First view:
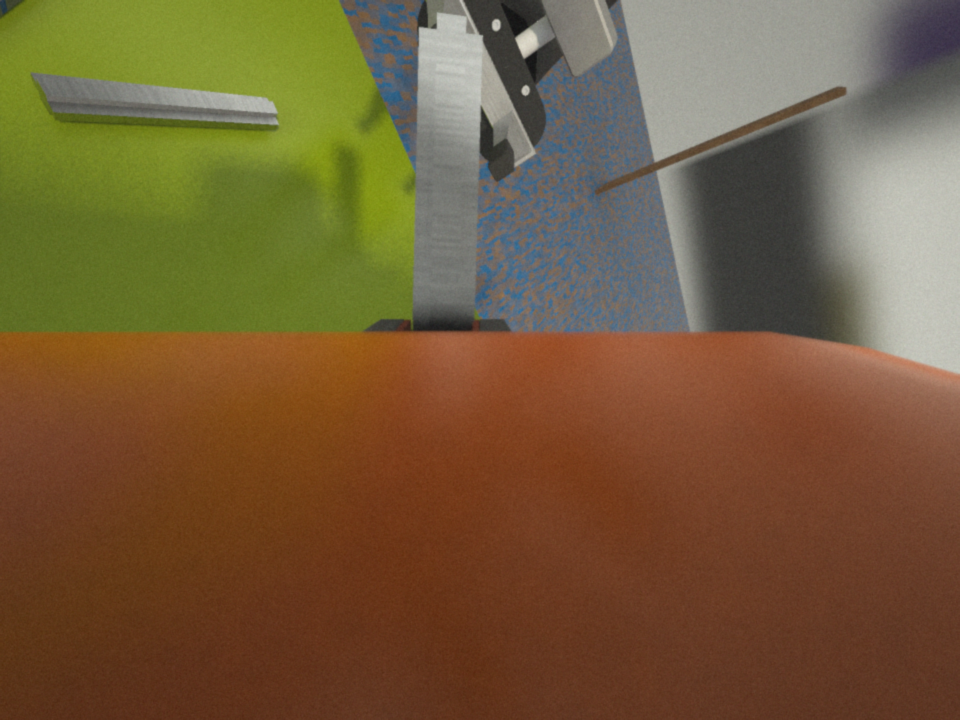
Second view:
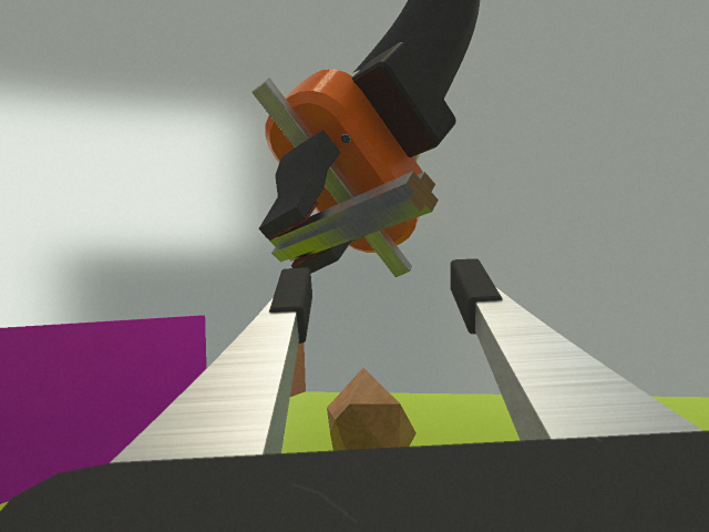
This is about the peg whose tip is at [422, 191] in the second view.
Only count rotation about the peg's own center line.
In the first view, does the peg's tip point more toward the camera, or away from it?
away
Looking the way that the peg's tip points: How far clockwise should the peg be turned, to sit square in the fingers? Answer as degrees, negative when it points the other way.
-6
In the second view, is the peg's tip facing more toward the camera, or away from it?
toward
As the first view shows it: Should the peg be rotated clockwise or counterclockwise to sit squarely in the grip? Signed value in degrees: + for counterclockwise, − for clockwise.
6
